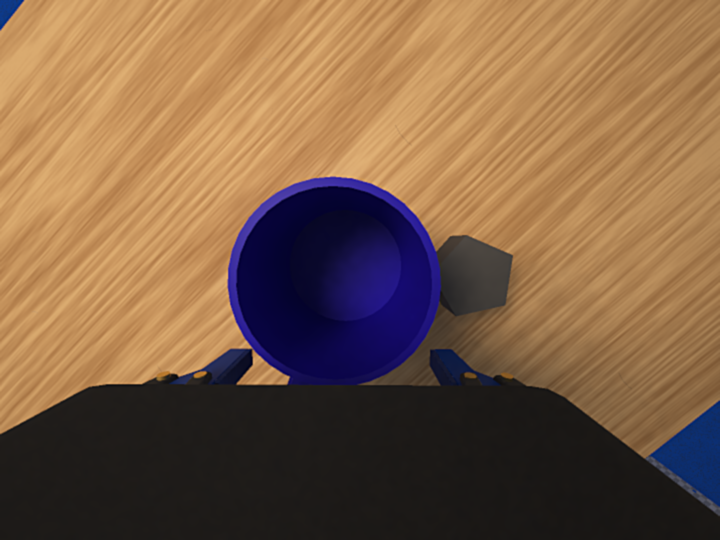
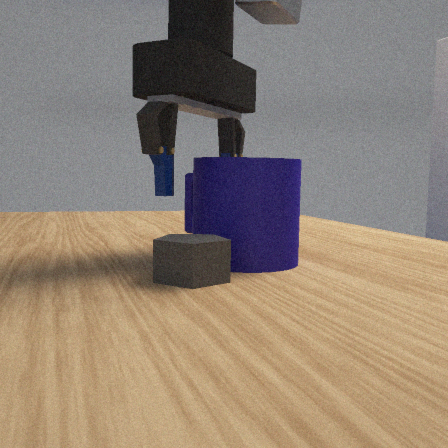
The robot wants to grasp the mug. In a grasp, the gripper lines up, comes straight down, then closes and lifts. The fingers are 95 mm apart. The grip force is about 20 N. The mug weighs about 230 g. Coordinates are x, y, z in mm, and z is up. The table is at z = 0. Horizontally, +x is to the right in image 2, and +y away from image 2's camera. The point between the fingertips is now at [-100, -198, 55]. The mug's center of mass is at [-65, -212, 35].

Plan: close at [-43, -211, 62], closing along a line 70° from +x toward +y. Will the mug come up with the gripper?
No
